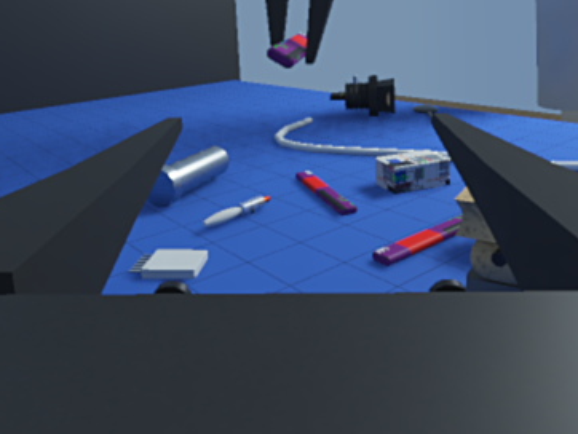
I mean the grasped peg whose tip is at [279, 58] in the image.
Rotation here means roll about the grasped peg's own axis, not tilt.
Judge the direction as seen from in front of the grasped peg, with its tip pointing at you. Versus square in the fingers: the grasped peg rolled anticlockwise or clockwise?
clockwise
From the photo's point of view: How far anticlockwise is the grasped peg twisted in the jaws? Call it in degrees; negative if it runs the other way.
-29
